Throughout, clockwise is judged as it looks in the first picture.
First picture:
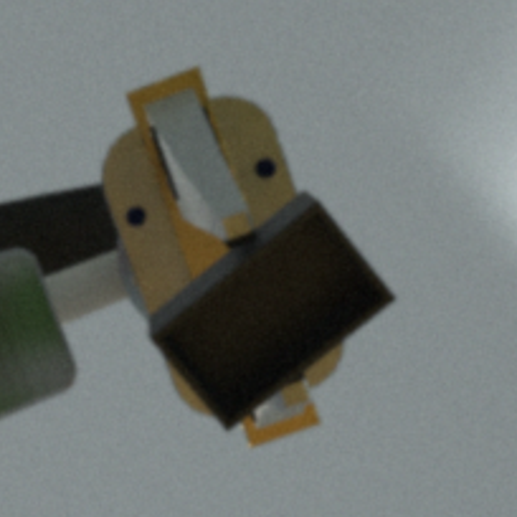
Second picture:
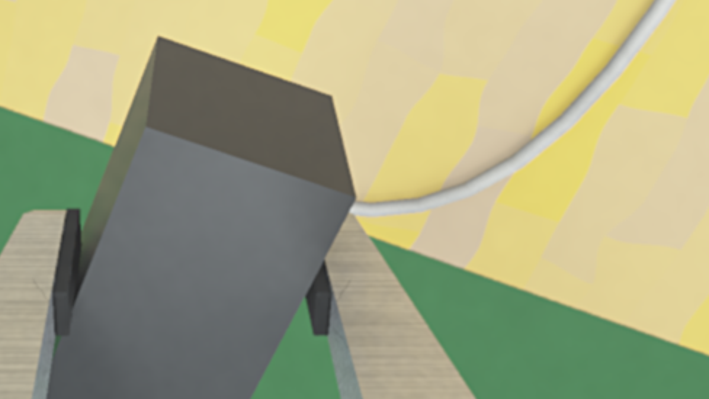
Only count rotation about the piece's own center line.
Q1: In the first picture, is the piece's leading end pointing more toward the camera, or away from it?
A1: Toward

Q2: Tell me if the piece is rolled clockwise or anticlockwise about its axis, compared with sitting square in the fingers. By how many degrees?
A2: Anticlockwise, 20°
